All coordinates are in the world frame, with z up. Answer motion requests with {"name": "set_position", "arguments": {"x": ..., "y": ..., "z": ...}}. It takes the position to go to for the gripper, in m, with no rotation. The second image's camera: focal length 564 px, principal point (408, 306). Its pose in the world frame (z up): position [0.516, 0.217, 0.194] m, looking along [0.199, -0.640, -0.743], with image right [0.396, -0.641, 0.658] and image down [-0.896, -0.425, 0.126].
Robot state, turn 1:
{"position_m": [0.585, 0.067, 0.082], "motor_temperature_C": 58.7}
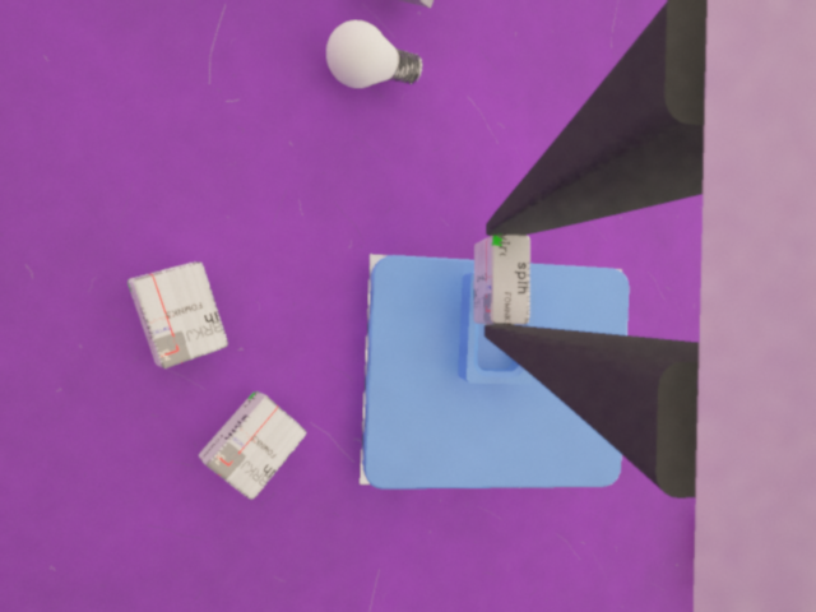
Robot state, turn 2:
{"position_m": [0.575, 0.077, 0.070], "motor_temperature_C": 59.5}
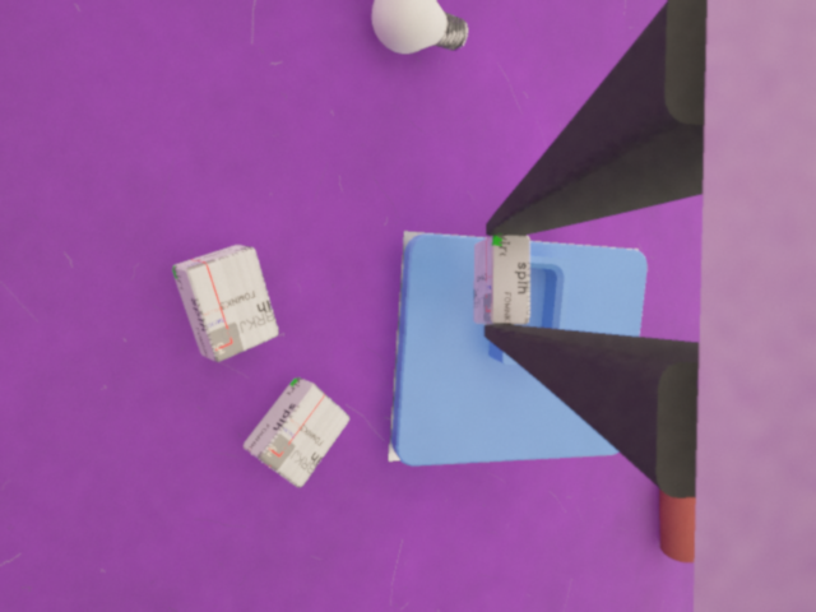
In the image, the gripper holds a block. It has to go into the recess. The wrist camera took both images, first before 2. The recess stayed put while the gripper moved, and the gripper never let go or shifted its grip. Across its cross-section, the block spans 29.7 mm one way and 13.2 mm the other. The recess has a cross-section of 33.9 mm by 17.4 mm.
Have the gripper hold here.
{"name": "set_position", "arguments": {"x": 0.575, "y": 0.077, "z": 0.070}}
